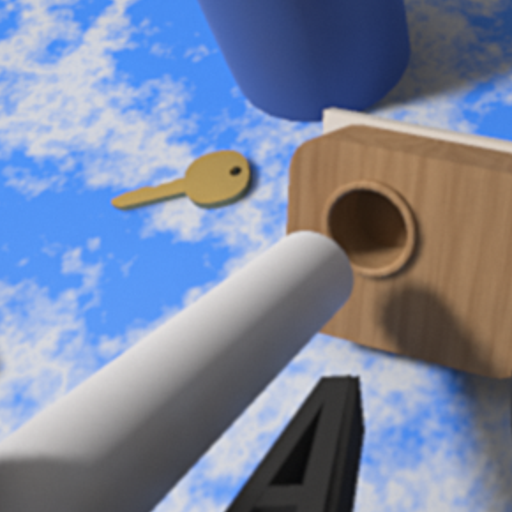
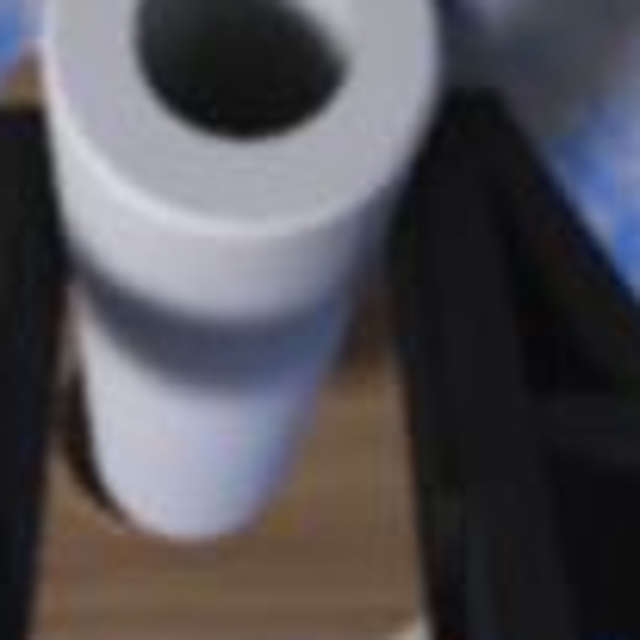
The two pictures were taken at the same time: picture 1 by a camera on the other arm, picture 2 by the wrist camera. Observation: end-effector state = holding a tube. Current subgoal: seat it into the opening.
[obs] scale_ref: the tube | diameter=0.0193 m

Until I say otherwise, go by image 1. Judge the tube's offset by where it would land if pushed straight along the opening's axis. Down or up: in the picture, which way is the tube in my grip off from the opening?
down
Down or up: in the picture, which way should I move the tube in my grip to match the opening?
up
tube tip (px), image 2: (194,432)
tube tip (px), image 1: (312,273)
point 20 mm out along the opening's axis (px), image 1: (330,258)
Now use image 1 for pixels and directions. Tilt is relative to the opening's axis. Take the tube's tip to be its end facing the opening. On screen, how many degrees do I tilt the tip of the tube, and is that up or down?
3°, down
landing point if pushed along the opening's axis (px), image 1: (348,245)
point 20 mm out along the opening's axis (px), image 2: (145,384)
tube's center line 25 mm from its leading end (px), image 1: (251,327)
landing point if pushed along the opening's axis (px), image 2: (197,459)
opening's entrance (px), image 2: (153,415)
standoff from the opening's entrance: 19.0 mm
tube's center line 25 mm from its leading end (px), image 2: (200,385)
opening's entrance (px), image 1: (367,230)
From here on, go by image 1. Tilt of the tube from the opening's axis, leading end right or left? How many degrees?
1° left
